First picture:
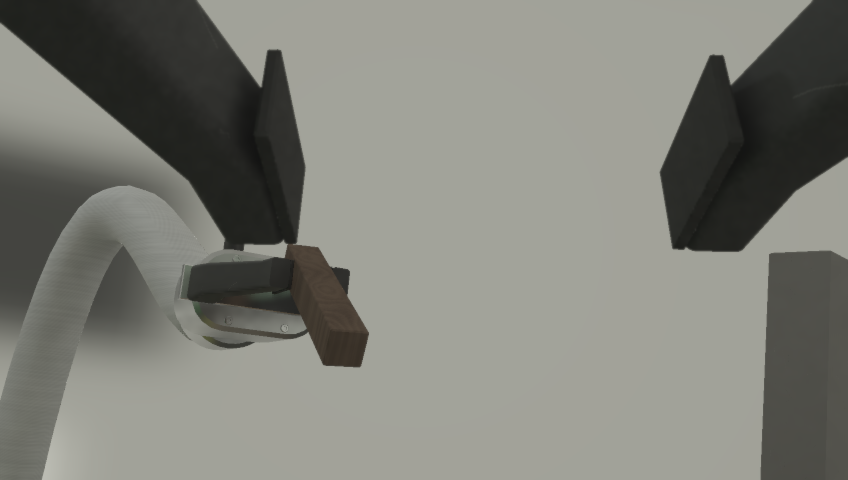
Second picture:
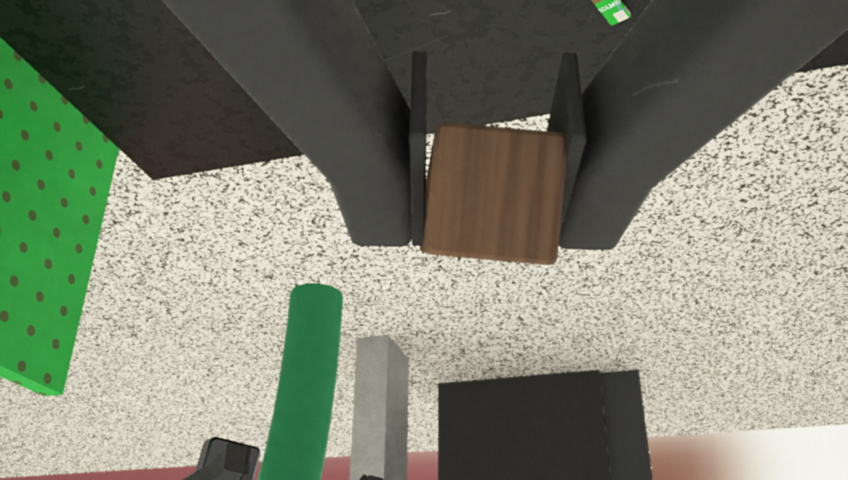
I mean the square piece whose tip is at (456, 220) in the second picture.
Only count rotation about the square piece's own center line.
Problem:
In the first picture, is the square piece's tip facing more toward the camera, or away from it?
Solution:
Toward
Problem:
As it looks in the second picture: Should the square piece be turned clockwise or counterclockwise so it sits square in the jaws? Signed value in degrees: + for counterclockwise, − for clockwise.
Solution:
4
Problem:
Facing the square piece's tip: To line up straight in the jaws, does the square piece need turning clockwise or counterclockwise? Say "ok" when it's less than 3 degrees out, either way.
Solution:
Clockwise
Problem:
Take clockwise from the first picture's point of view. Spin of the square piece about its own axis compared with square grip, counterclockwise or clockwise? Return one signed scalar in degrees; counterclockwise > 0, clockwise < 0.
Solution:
4
